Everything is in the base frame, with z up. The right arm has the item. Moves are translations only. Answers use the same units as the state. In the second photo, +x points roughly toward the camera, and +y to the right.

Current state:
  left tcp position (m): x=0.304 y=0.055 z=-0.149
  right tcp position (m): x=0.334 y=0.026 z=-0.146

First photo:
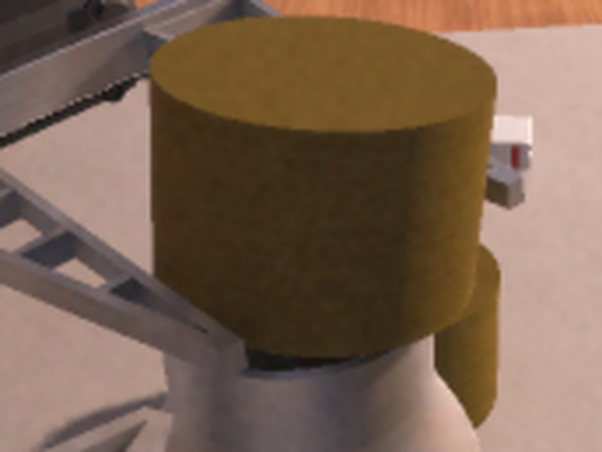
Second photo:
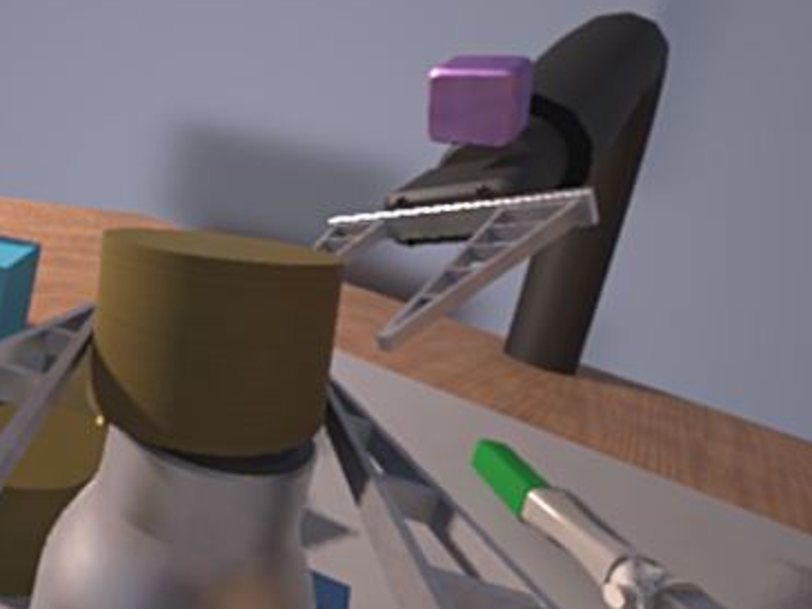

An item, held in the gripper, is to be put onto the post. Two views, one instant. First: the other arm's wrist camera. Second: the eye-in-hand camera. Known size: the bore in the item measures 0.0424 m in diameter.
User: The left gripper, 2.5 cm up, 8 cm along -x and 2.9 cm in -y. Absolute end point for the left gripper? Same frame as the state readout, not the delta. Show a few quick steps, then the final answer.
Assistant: Now at x=0.304 y=0.055 z=-0.149
Move by x=-0.080 y=-0.029 z=0.025
x: 0.304 - 0.080 = 0.224
y: 0.055 - 0.029 = 0.026
z: -0.149 + 0.025 = -0.124
Answer: x=0.224 y=0.026 z=-0.124

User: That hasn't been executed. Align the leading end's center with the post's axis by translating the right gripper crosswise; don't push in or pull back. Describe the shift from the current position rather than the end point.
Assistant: x=0.001 y=0.003 z=0.000
